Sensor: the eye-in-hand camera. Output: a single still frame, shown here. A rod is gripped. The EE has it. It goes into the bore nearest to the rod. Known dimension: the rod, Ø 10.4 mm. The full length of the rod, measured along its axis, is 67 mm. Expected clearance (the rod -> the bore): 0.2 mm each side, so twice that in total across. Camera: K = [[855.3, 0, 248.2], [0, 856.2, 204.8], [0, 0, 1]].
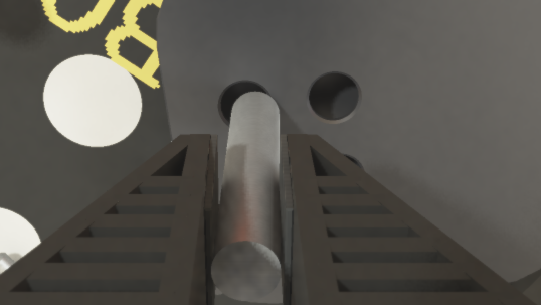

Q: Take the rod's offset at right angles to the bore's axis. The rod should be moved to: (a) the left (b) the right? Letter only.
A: a

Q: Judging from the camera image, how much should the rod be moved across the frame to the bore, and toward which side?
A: 2 mm toward the left

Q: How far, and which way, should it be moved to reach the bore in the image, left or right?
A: 2 mm left

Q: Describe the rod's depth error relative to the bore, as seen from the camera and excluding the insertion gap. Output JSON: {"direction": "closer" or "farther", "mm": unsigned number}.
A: {"direction": "farther", "mm": 1}

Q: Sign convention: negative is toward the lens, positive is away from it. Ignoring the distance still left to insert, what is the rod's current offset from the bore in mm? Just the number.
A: 1

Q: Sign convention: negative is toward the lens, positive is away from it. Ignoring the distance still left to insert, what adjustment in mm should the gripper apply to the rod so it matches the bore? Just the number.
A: -1

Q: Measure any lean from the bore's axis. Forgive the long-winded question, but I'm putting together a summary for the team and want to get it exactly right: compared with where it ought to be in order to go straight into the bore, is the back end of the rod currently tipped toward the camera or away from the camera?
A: Toward

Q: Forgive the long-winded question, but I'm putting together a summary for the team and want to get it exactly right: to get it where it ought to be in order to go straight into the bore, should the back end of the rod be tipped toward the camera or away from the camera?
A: Away
